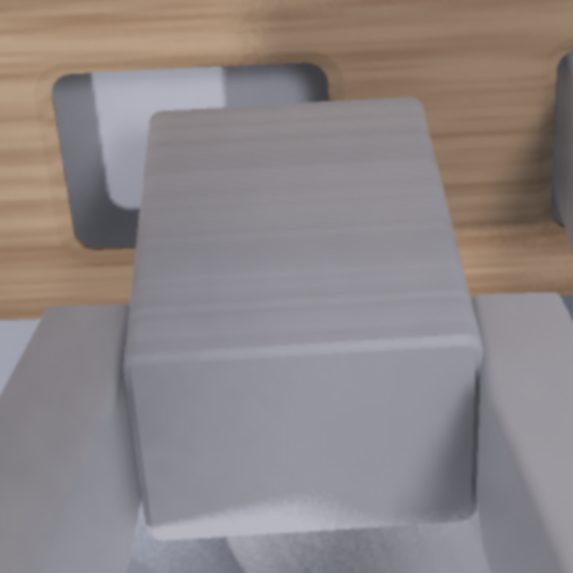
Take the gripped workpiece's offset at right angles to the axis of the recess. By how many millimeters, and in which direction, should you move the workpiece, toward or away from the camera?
2.6 mm away from the camera

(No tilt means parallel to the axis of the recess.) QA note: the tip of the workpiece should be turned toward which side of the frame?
Right

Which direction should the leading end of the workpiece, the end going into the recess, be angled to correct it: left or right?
right

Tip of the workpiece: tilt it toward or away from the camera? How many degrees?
Away, 2.7°

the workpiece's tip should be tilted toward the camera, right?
no

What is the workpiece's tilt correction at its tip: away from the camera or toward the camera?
The tip needs 2.7° away from the camera.

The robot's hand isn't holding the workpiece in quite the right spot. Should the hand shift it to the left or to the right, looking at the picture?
It should shift it to the left.

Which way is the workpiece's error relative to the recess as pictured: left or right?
Right
